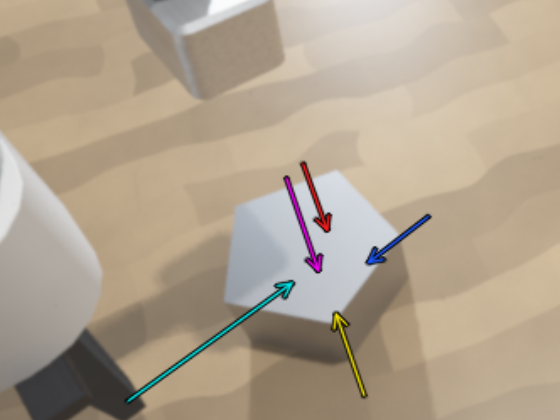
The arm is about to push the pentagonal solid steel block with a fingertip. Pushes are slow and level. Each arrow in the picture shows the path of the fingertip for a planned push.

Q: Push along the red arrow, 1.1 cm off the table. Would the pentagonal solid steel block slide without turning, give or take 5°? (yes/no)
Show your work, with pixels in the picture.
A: The push goes from (303, 163) to (327, 229).
In the picture, it goes mostly down.
The center of mass is at (315, 266). Projected to the push's height, it's at (318, 273).
The push's line passes right of the center of mass.
Pushing down, right of the center of mass, turns it clockwise.
Answer: no
